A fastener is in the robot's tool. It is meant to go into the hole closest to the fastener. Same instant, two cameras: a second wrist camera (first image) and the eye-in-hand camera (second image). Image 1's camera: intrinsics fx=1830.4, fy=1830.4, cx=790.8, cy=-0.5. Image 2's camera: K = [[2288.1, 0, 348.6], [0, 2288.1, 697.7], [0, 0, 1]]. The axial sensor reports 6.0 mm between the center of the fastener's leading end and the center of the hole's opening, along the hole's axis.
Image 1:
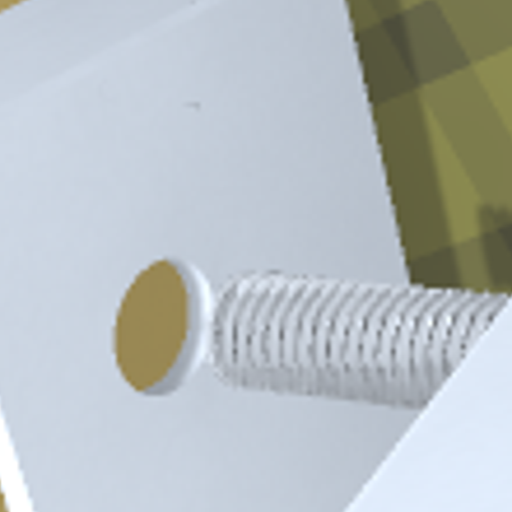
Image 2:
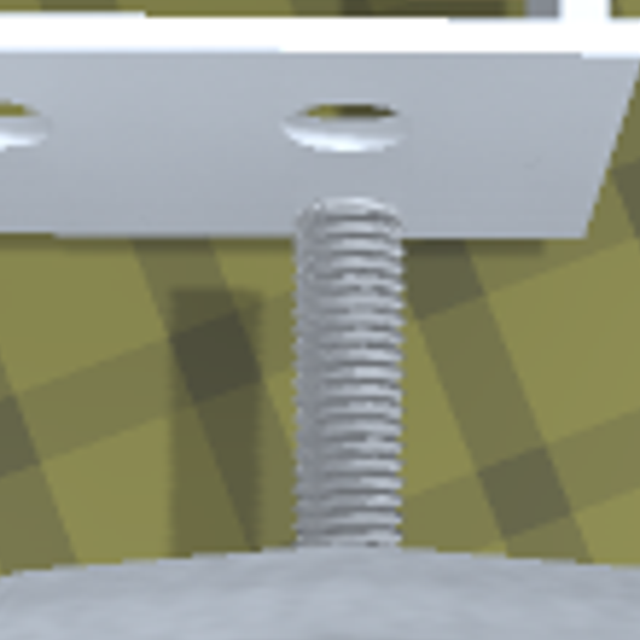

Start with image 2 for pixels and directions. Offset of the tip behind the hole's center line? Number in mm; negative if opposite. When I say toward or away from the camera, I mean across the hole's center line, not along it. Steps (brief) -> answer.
Image 2: tip at (349, 214), hole at (348, 127)
Image 1: tip at (241, 327), hole at (165, 326)
Let g be the gap along the axis, d the offset away from image 2's camera, and s the offset to the right in image 2
s ≈ 0.1 mm
In image 2 it looks 6.0 mm out along the axis: 0.94 g + 0.34 d = 6.0
In image 1 it looks -0.6 mm across the axis (down is positive): -0.58 d - 0.82 s = -0.6
Solving: g = 6.1 mm, d = 0.9 mm
Answer: +0.9

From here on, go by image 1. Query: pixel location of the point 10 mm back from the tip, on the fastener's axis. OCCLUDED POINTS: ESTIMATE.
(360, 341)

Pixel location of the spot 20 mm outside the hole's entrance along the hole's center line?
(403, 357)

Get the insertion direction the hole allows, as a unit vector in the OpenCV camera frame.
[-0.91, -0.02, 0.42]

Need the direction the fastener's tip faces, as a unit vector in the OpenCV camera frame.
[-0.91, -0.01, 0.42]

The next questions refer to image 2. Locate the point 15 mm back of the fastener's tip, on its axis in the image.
(349, 423)

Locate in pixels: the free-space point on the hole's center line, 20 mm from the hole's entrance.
(345, 405)

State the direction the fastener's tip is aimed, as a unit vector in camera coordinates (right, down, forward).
[0.00, -0.99, 0.10]

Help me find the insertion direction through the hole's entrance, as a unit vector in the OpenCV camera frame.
[0.01, -0.99, 0.10]

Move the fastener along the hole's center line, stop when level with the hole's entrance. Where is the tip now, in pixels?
(349, 131)

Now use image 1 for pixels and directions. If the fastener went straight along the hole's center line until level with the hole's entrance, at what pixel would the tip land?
(173, 319)
